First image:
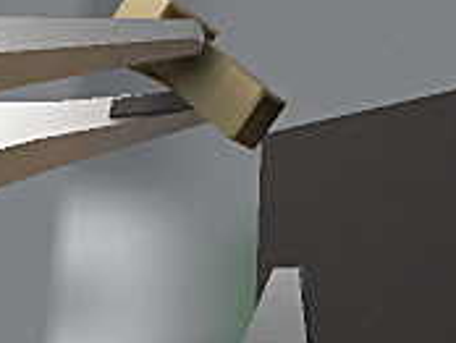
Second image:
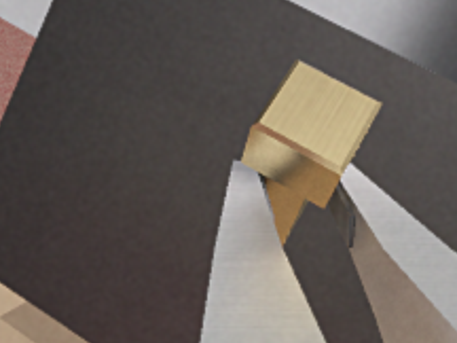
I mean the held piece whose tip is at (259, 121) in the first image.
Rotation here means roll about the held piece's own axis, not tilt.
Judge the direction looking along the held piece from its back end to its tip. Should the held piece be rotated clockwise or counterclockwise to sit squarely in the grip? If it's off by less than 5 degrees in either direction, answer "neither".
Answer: counterclockwise
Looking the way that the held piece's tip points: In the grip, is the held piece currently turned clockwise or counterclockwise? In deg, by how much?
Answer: 31 degrees clockwise
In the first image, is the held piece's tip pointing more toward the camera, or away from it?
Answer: toward
